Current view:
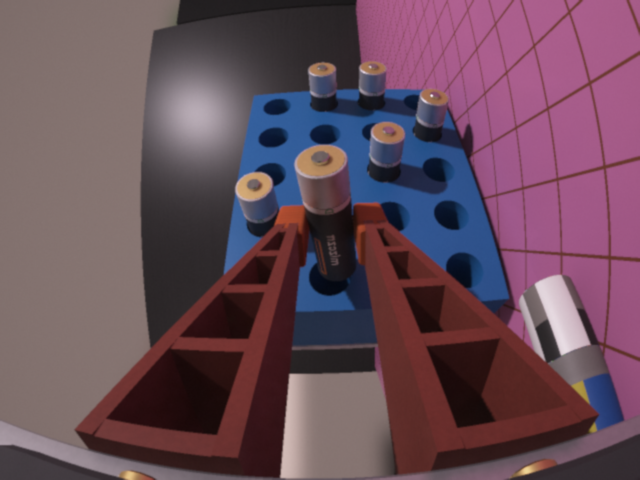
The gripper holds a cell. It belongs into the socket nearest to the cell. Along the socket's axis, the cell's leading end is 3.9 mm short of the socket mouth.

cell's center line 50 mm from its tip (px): (320, 159)
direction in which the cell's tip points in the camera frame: [0.13, 0.62, 0.78]
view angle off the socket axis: 26°
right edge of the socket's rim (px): (350, 275)
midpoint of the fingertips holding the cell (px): (330, 219)
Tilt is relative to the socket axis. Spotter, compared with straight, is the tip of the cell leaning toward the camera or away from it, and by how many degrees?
Toward the camera, 6°
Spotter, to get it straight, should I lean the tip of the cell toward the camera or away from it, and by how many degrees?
Away from the camera, 6°
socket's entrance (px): (329, 276)
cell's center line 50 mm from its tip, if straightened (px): (335, 173)
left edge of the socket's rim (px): (308, 277)
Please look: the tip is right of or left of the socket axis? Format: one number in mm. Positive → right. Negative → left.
3.1
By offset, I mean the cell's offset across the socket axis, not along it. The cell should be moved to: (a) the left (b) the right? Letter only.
a
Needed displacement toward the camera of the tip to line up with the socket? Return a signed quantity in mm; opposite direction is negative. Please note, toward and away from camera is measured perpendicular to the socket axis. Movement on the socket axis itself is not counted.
2.6
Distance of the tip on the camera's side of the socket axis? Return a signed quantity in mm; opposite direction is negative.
-2.6
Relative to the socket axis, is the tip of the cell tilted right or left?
right
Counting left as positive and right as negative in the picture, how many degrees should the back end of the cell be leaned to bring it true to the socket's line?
-4°
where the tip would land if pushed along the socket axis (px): (337, 270)
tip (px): (337, 265)
